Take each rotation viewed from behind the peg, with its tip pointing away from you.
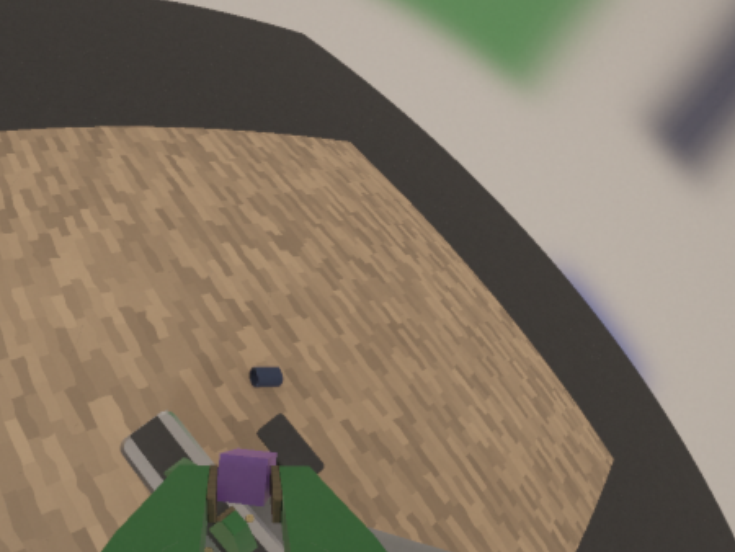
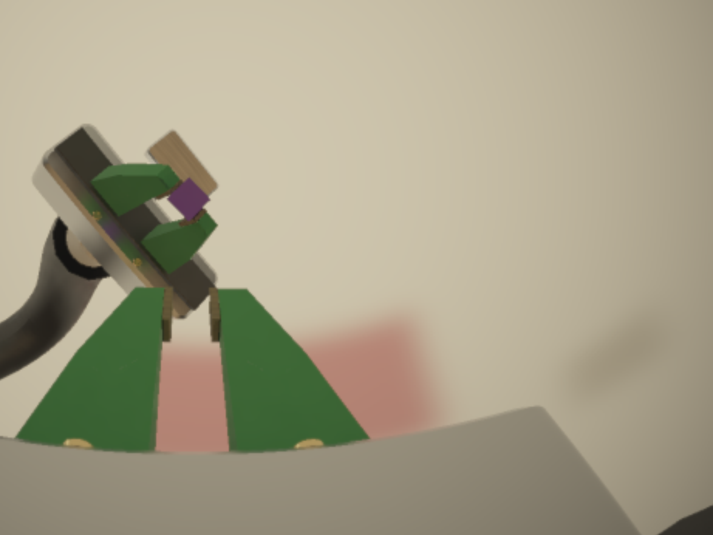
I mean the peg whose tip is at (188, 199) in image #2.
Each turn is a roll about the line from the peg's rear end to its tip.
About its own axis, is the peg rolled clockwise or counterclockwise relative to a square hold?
Clockwise

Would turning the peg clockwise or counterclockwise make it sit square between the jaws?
Counterclockwise
